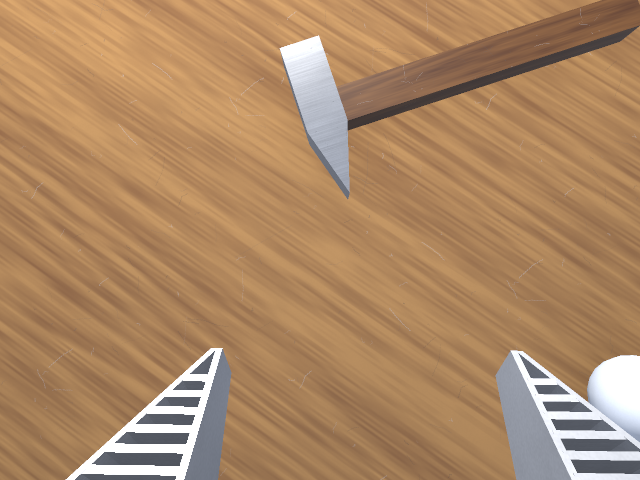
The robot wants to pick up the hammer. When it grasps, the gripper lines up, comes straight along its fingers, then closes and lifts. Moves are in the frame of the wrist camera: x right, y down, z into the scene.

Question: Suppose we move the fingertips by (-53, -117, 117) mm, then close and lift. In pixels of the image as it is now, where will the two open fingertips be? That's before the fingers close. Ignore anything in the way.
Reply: (182, 107) and (325, 106)

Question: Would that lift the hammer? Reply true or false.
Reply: false

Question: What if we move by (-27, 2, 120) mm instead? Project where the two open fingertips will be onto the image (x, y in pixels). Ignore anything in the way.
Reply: (227, 306) and (369, 306)

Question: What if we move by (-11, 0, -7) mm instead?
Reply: (185, 368) and (477, 371)

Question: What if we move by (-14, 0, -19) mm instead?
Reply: (157, 381) and (480, 385)

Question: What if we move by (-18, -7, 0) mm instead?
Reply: (170, 338) and (445, 341)

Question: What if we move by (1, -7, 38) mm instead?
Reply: (250, 315) and (462, 316)

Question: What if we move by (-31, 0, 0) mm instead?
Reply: (127, 360) and (401, 363)
